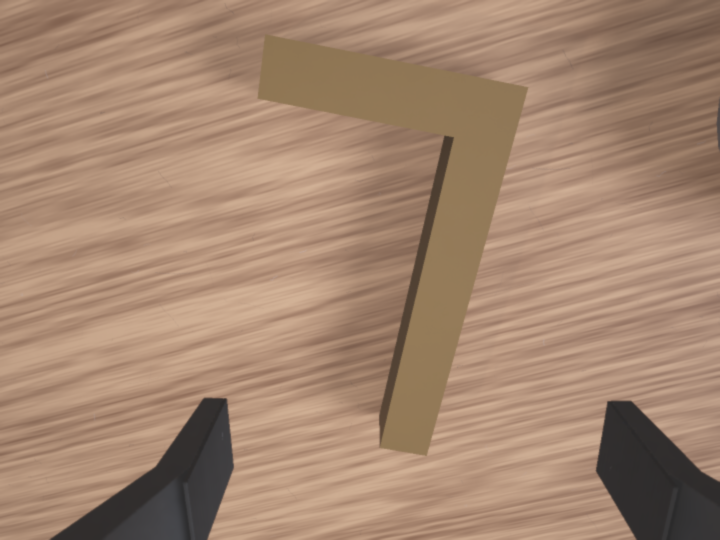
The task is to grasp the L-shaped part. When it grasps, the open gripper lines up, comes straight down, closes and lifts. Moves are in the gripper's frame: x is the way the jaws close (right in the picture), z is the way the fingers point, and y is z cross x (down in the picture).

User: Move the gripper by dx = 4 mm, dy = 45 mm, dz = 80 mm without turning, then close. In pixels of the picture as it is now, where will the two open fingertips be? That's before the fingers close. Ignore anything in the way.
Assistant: [301, 404] and [513, 406]

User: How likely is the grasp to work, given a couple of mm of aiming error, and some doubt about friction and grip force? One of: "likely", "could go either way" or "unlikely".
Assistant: could go either way
